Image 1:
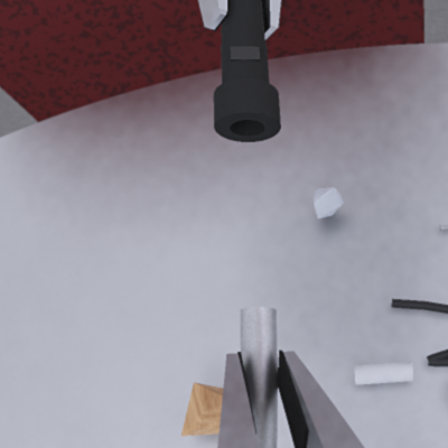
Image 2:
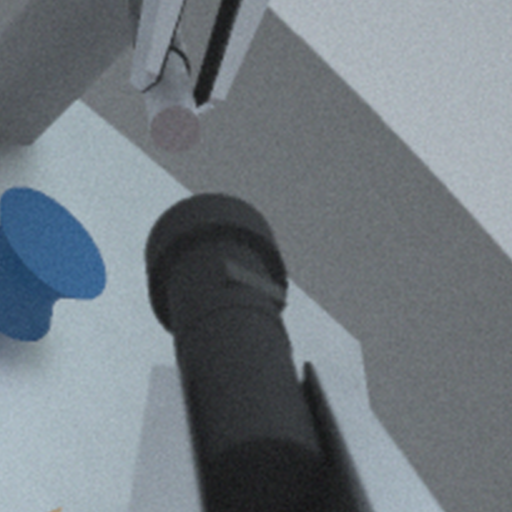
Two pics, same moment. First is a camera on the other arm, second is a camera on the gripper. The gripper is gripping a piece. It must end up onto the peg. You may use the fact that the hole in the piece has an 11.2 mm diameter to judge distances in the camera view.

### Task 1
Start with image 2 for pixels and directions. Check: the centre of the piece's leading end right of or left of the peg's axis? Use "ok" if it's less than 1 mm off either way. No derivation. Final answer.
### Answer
right

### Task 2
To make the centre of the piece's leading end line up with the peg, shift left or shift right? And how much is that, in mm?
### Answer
left, 1.8 mm

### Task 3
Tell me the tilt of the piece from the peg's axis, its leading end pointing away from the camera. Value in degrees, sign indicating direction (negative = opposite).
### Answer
3.3

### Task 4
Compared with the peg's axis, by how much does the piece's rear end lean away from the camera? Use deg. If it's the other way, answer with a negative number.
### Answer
-3.3
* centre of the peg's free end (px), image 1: (258, 310)
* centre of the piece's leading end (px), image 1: (247, 128)
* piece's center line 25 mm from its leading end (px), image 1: (244, 67)
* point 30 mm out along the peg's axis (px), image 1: (254, 214)
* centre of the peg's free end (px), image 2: (175, 129)
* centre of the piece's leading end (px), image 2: (210, 253)
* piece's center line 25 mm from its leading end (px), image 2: (227, 325)
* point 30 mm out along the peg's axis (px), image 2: (186, 186)
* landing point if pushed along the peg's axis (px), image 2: (183, 124)
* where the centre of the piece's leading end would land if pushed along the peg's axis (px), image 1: (255, 309)
